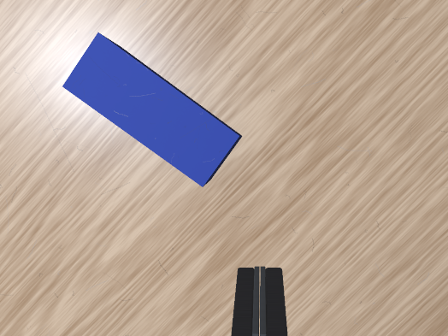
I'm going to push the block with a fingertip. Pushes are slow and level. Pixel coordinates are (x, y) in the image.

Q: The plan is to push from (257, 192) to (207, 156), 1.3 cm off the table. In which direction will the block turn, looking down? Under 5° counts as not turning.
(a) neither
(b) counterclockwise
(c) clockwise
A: a
